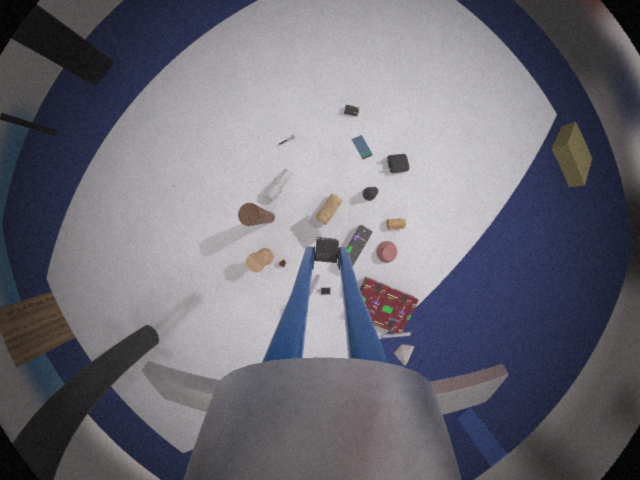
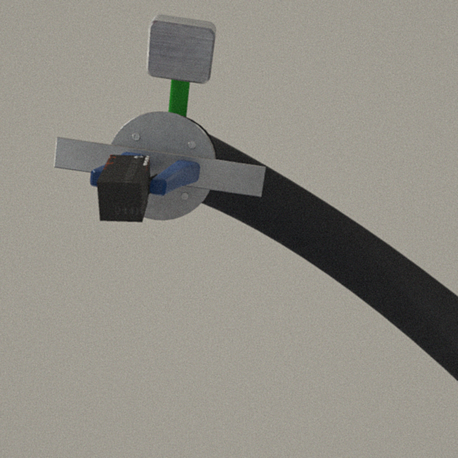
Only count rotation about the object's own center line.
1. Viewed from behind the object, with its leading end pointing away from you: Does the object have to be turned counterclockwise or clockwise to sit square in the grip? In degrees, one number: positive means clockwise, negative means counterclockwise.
-6

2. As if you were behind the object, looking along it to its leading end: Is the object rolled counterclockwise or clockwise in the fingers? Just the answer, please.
clockwise

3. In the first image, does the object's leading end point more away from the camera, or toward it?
away
